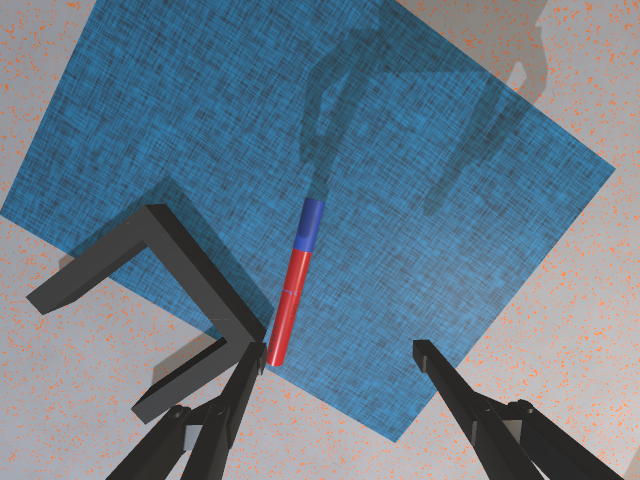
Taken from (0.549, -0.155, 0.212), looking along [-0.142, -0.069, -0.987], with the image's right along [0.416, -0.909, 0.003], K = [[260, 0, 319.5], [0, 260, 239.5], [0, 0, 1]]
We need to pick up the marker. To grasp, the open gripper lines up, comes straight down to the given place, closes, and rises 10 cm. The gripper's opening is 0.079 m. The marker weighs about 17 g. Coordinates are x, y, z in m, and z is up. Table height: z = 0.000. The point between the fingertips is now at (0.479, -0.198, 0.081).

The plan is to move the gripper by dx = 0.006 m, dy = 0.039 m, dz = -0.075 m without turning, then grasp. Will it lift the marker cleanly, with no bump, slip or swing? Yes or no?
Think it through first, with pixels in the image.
Open fingertips: (244, 272) and (341, 271)
Their height above the table: 0.006 m
Way in: clear.
The fingers overlap it by 0.010 m from their tips.
Width at the pads: 0.017 m
Once gripped, the pads press on it about 5° from head-on.
Weight: about 17 g
Center of mass: (293, 283), 0.010 m horizontally from the middle of where it's gripped
The pads can hold that.
Answer: Yes

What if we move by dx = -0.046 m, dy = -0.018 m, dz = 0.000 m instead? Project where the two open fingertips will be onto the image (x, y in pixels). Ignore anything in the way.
(264, 429) and (402, 427)

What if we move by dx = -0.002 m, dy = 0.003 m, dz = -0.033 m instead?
(271, 323) and (389, 321)

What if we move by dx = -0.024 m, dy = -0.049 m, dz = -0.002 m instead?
(330, 415) and (467, 413)

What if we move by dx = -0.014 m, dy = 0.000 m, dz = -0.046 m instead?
(272, 330) and (380, 328)
